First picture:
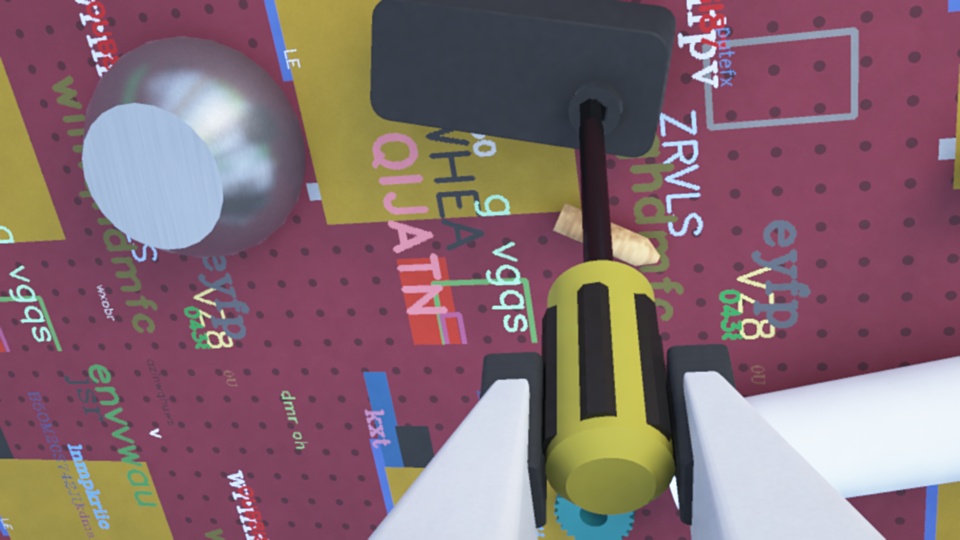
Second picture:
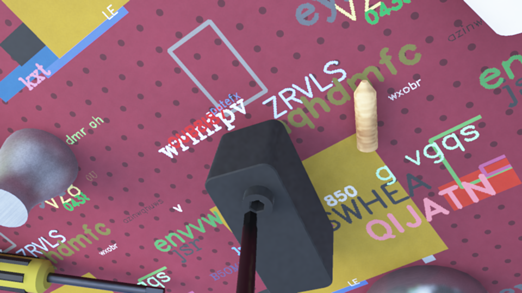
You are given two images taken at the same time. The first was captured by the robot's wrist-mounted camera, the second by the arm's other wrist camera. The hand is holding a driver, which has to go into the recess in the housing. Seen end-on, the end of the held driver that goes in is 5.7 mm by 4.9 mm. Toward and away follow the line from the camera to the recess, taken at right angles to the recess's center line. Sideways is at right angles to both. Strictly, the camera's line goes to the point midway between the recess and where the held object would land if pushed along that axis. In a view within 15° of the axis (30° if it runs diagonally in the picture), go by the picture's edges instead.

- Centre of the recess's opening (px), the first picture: (594, 112)
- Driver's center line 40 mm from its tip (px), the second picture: (246, 275)
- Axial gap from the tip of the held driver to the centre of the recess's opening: 4.5 mm
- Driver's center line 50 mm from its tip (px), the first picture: (596, 233)
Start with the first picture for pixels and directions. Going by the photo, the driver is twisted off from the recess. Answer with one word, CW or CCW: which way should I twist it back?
CW
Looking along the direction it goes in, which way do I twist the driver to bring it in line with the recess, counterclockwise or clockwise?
Twist it 9° clockwise.
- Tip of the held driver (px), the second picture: (250, 216)
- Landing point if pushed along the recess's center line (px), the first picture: (592, 102)
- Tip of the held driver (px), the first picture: (590, 108)
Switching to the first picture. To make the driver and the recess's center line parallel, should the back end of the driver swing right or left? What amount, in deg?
Left, 14 degrees
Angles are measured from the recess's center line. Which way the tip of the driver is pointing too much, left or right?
It points too much to the left.
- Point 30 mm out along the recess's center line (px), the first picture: (575, 152)
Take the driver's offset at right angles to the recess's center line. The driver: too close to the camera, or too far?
Too close
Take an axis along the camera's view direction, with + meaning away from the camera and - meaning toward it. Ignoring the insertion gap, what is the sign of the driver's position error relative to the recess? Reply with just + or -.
-
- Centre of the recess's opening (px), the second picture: (257, 206)
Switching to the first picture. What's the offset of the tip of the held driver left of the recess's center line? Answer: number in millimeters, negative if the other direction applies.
1.3
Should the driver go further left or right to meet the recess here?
right
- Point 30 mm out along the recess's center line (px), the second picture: (245, 263)
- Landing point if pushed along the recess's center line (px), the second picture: (252, 209)
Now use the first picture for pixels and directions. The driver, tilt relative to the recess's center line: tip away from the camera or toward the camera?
Toward
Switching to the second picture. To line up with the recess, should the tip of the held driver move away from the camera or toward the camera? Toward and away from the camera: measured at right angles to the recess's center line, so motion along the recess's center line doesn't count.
Toward
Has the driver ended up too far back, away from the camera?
Yes
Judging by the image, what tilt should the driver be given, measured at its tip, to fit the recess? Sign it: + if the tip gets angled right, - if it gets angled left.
4°
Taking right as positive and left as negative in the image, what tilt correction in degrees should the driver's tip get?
4°
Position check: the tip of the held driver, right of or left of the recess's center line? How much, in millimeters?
Left, 1.6 mm
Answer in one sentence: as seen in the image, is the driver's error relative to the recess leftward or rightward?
Its error is leftward.
